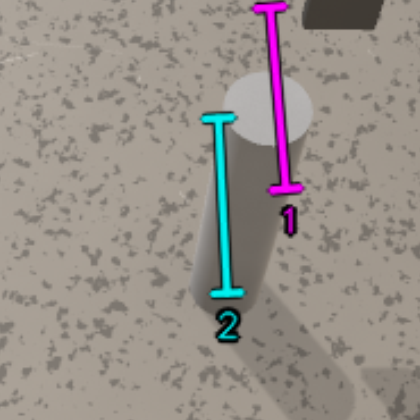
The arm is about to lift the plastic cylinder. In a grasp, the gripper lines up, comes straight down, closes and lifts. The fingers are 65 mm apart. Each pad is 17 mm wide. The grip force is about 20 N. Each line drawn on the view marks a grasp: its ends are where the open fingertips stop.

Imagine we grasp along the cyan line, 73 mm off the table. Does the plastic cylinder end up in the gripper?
Yes.
